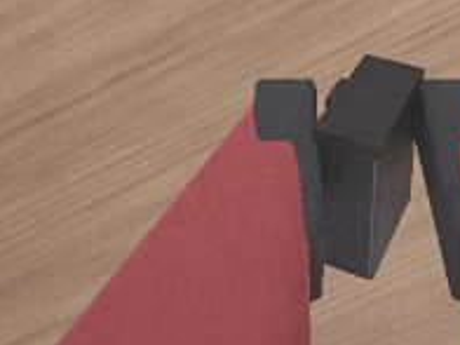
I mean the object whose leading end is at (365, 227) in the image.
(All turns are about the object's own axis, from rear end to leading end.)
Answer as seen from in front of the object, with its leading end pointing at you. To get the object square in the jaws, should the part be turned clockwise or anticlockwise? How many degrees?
Clockwise, 25 degrees
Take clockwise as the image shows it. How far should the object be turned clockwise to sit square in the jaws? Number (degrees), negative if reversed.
-25
